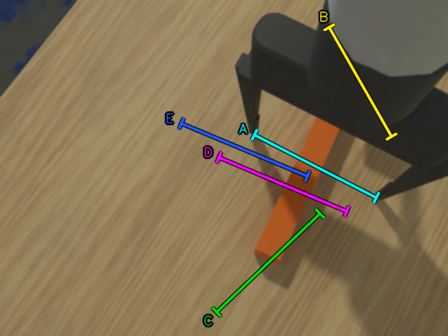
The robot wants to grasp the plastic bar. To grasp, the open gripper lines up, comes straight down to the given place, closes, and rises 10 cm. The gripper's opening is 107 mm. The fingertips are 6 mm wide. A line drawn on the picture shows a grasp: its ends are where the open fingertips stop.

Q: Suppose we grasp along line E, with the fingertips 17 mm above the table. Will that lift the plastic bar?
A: No.
